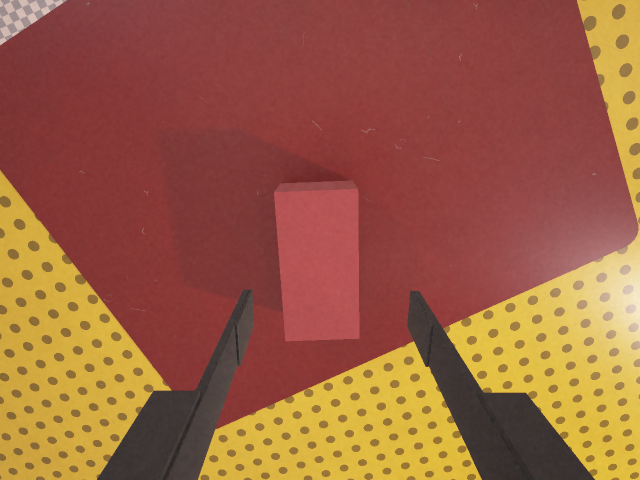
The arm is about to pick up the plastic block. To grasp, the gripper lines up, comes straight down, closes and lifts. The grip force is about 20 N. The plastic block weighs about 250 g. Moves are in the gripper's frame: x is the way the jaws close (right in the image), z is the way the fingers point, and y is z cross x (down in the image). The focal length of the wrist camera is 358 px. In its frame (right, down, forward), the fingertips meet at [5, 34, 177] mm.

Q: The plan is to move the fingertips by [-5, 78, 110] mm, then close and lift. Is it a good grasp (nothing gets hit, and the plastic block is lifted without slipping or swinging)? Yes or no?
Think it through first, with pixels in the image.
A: Open fingertips: [274, 329] and [364, 329]
Their height above the table: 13 mm
Way in: clear.
The fingers overlap it by 30 mm from their tips.
They meet a corner or a slope.
That's too steep for friction to hold.
Answer: No
